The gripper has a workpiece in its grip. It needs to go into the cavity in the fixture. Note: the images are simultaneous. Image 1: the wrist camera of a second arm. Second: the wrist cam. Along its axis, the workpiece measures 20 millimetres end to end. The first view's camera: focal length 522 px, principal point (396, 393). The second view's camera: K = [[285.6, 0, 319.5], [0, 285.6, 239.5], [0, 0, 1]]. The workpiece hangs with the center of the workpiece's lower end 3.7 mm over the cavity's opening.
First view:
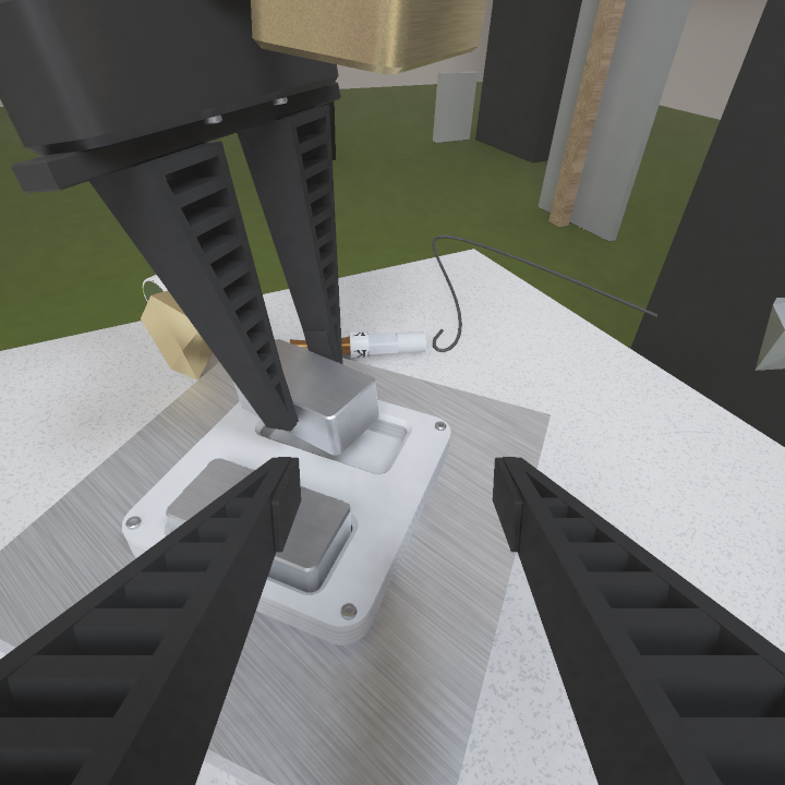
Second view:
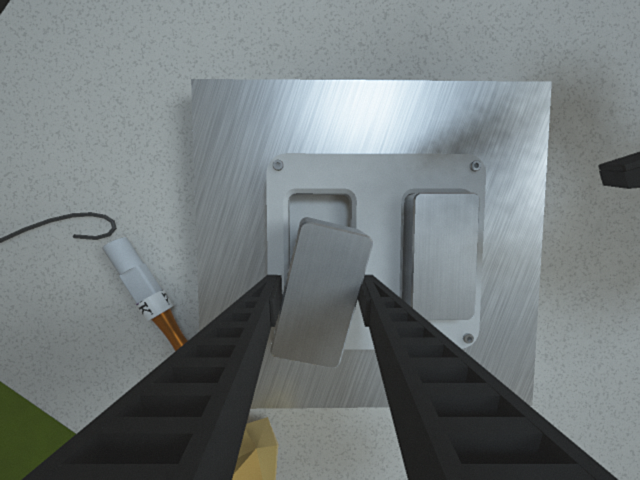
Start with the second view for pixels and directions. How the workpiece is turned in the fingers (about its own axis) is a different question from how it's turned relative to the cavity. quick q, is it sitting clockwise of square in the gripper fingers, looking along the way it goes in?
yes
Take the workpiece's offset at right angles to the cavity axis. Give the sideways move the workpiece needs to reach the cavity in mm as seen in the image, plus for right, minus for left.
+1.0 mm
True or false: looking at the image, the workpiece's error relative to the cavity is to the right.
False
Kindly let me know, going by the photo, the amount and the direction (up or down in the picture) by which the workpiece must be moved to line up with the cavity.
Up, 12.3 mm
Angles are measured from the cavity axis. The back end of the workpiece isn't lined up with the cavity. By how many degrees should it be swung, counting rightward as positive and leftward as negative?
-3°
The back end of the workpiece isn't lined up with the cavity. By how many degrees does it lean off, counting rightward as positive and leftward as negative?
+3°
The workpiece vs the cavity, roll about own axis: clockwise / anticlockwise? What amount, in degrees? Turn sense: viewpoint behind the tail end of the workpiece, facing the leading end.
14 deg clockwise
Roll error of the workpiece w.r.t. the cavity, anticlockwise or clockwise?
Clockwise
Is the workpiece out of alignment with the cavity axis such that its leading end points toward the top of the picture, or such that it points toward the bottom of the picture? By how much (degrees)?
5 deg up
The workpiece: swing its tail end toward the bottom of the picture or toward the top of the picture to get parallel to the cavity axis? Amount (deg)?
5 deg up
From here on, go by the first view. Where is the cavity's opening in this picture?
(334, 427)
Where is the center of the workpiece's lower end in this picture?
(309, 411)
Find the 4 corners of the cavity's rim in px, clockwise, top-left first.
(292, 389), (410, 424), (383, 472), (256, 430)
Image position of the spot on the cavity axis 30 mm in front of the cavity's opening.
(331, 370)
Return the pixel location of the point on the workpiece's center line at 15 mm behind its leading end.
(303, 384)
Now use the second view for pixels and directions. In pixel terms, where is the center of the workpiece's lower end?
(317, 282)
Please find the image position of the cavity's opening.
(320, 254)
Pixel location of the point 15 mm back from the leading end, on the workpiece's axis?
(319, 294)
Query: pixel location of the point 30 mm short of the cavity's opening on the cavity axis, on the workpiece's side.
(321, 265)
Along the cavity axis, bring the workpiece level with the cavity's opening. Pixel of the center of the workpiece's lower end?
(317, 280)
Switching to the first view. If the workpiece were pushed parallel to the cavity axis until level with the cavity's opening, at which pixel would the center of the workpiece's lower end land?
(309, 418)
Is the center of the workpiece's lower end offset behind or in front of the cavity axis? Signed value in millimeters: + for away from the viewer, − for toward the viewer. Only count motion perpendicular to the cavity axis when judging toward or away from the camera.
7.1
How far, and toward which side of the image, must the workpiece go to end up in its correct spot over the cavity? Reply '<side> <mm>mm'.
right 10.1mm
